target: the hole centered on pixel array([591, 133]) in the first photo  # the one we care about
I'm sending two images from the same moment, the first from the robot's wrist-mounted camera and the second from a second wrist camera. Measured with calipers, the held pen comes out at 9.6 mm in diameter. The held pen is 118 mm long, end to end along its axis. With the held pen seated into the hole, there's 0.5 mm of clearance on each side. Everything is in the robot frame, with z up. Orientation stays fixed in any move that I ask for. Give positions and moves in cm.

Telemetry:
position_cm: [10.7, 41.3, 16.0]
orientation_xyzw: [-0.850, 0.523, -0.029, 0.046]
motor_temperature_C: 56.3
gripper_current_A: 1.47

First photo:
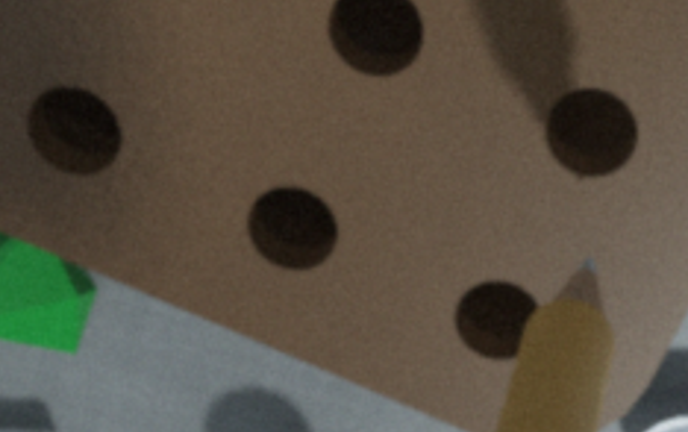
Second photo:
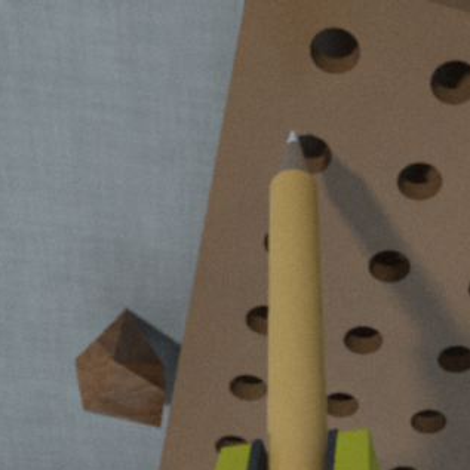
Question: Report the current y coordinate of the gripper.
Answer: 41.3
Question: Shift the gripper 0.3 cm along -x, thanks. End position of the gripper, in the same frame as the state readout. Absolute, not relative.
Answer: [10.4, 41.3, 16.0]
